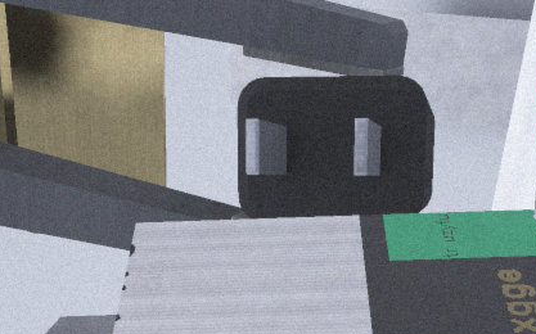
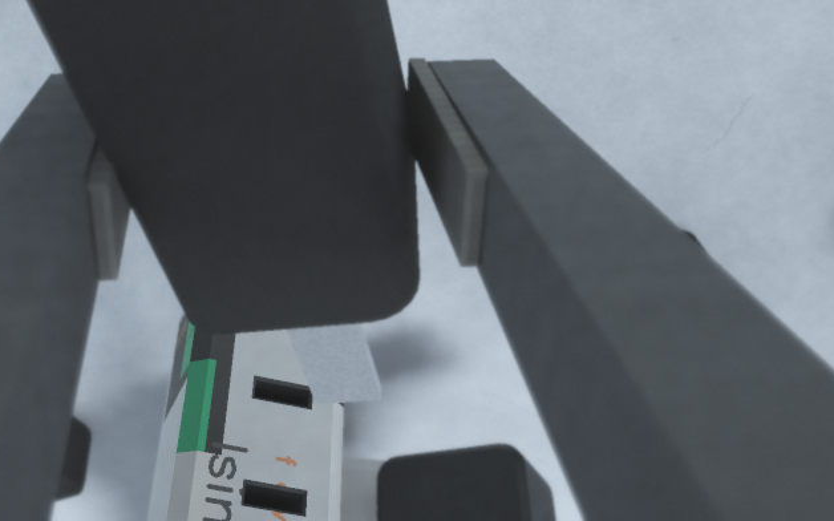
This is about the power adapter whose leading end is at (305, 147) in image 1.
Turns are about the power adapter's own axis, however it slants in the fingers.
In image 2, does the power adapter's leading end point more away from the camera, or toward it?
Away
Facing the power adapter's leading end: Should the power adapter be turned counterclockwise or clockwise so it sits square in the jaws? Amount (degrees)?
Clockwise, 8 degrees
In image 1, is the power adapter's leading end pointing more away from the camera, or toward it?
Toward
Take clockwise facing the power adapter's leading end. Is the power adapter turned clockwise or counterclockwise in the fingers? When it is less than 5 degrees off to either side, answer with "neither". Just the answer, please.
Counterclockwise
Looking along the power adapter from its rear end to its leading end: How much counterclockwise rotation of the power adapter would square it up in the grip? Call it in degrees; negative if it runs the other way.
8
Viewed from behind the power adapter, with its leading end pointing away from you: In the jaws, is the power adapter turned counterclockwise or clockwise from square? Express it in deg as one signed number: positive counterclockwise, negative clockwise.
-8
